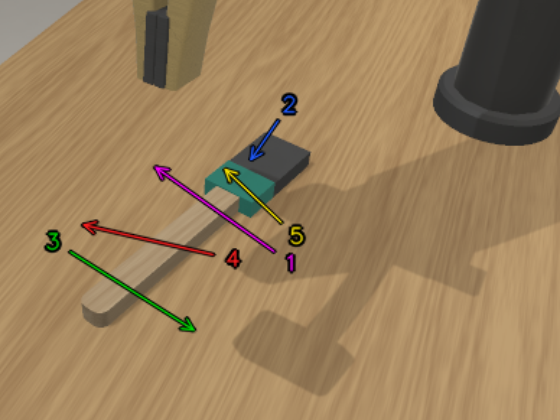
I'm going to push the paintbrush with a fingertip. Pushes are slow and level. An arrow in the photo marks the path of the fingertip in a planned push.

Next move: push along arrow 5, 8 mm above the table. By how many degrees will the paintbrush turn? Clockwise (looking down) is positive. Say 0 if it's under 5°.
-24
